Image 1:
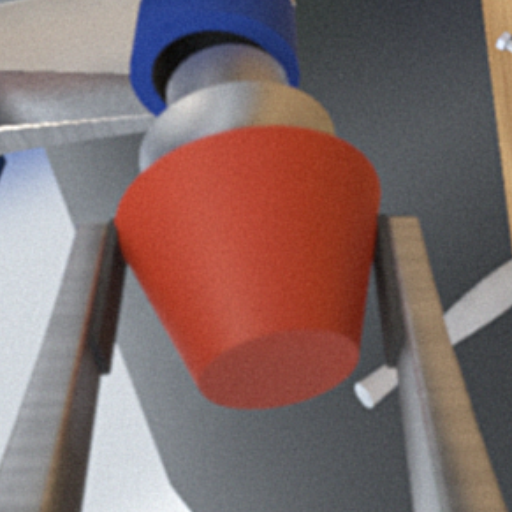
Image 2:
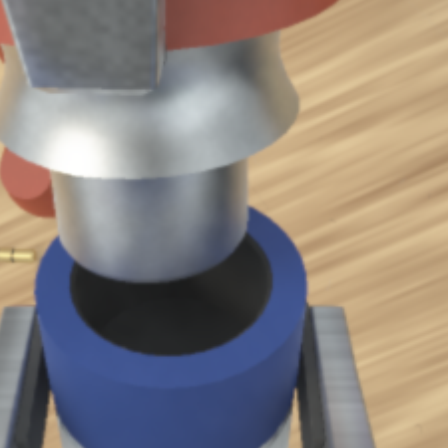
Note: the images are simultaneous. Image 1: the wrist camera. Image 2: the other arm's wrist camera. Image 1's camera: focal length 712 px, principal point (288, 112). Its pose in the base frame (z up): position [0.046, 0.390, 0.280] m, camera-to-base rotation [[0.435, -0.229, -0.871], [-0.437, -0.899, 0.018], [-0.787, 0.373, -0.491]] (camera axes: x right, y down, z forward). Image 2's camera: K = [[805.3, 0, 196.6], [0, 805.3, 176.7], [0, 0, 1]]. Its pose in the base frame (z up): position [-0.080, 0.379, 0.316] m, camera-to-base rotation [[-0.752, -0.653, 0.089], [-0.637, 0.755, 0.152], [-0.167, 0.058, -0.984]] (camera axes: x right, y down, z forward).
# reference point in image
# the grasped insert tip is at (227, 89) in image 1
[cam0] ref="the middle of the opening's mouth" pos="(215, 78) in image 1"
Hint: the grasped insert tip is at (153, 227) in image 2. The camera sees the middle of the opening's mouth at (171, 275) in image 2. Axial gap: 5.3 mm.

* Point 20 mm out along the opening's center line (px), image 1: (212, 159)
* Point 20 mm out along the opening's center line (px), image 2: (167, 140)
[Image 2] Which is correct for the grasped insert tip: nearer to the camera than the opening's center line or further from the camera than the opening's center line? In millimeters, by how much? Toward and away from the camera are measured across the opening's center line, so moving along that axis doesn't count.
Further, 3 mm
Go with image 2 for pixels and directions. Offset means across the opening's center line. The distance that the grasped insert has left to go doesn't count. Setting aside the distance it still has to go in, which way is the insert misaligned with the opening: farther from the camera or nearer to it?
Farther
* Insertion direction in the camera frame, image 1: [-0.04, -0.73, 0.69]
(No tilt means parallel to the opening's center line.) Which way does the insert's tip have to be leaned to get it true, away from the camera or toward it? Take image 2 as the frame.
Away
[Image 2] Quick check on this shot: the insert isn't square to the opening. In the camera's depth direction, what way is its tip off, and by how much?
Toward the camera, 8°
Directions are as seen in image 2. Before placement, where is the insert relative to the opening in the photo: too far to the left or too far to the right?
It's too far to the left.
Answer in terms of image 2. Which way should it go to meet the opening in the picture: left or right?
Right
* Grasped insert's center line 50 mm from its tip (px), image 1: (273, 336)
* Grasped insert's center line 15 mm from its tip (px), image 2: (146, 113)
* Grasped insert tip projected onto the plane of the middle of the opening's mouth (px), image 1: (227, 69)
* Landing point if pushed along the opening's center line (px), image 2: (155, 259)
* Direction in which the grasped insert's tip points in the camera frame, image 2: [0.02, 0.86, 0.51]
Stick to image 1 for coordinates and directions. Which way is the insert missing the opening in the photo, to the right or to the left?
It's missing it to the right.
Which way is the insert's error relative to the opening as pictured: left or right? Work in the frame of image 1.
Right
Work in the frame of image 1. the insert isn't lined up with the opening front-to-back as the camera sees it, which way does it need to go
back, away from the camera
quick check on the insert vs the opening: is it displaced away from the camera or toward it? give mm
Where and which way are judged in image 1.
toward the camera, 2 mm
